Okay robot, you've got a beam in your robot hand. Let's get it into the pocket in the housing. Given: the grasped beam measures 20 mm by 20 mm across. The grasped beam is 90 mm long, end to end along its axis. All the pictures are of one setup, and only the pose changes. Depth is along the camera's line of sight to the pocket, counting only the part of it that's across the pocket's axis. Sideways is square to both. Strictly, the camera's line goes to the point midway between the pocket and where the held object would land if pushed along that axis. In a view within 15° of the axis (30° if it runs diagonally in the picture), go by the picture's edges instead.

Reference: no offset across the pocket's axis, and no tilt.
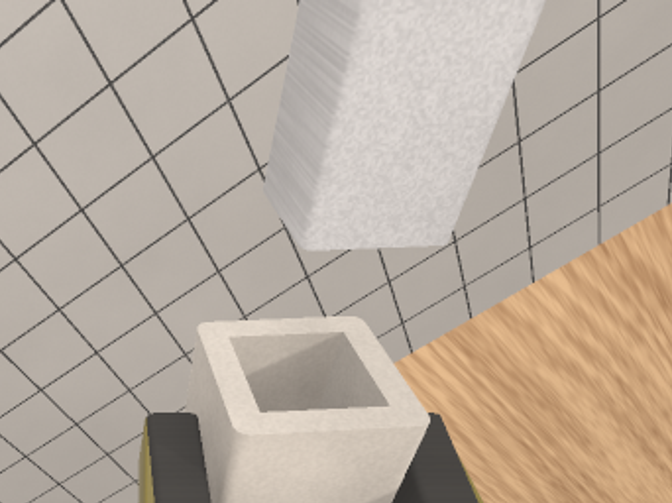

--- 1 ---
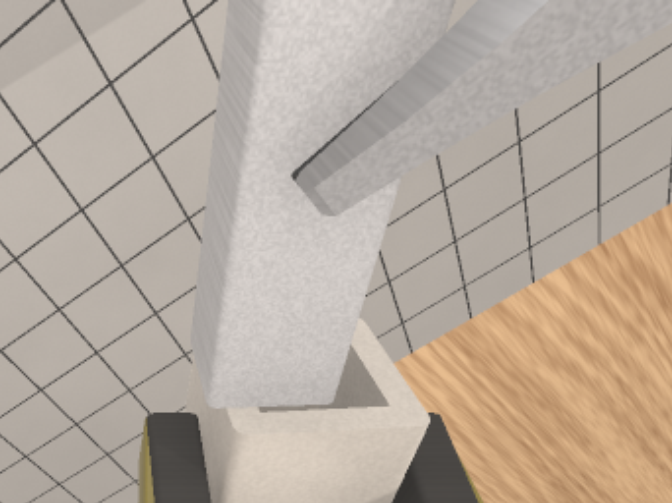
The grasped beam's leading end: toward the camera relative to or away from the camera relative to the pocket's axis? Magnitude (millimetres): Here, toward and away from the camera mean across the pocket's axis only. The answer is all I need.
toward, 3.4 mm
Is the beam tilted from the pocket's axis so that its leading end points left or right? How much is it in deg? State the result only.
right, 1°
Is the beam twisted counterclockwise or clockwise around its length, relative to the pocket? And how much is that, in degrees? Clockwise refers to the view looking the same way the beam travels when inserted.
clockwise, 3°
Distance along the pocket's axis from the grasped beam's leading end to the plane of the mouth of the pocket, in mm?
0.8 mm

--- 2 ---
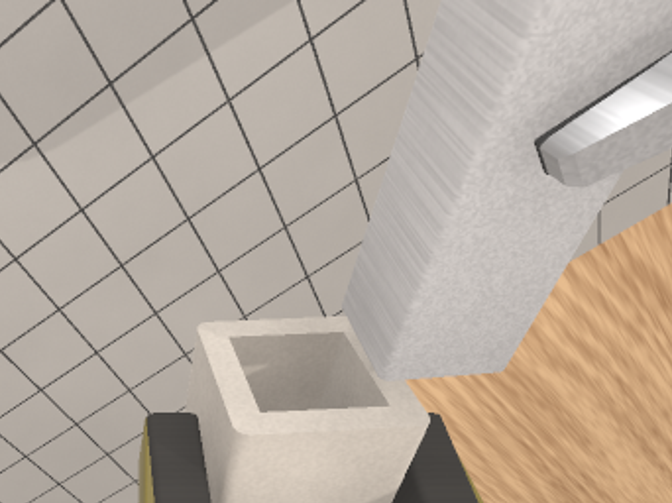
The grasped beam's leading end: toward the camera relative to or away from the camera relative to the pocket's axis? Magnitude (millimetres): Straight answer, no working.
away, 10.5 mm
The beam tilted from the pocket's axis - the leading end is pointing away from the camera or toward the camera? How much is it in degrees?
away, 6°
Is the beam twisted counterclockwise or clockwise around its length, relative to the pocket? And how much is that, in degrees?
0°
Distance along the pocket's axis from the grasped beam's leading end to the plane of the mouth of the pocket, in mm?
5.1 mm
